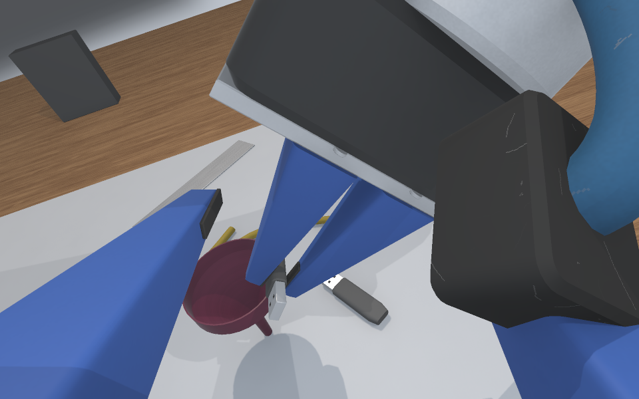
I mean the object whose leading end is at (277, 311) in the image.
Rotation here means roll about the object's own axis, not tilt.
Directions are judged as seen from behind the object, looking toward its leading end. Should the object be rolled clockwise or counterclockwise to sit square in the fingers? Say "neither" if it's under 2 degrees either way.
counterclockwise
